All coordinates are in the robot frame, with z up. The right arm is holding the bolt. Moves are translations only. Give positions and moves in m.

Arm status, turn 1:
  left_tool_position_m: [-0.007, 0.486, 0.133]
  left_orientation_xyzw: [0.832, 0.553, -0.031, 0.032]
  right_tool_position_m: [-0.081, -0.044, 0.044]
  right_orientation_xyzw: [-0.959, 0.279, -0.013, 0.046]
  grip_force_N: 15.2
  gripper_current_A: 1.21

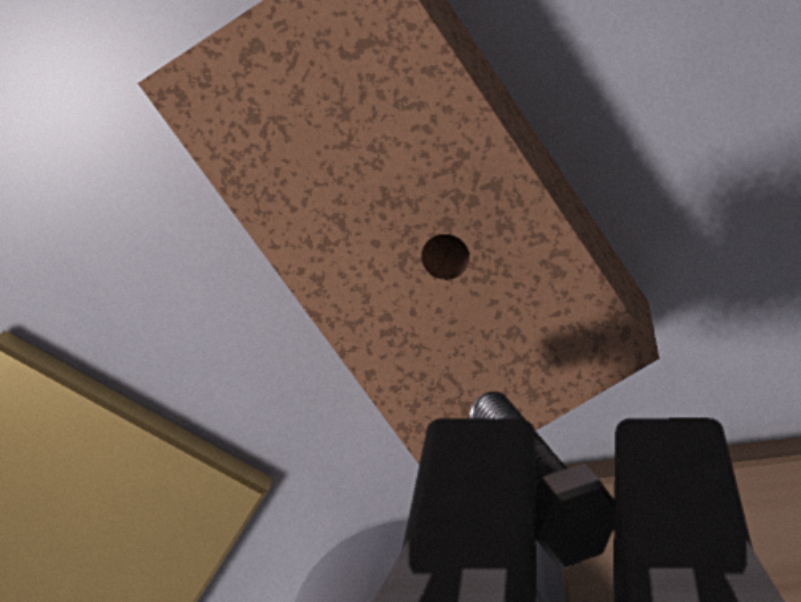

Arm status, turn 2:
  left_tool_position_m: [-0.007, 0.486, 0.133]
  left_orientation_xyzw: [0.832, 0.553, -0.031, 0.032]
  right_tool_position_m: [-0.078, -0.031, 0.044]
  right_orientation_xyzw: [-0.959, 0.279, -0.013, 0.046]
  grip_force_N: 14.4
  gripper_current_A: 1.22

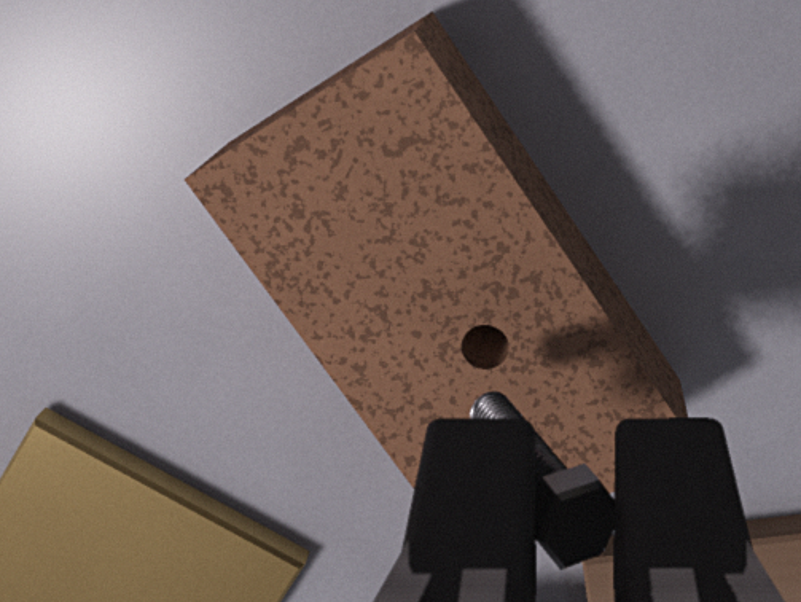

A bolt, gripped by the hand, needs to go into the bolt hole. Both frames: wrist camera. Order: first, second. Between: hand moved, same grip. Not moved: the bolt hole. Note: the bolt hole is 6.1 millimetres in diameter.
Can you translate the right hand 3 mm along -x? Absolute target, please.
[-0.081, -0.031, 0.044]
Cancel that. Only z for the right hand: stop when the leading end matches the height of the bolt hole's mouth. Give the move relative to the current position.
[0.000, 0.000, -0.010]
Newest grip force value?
14.4 N
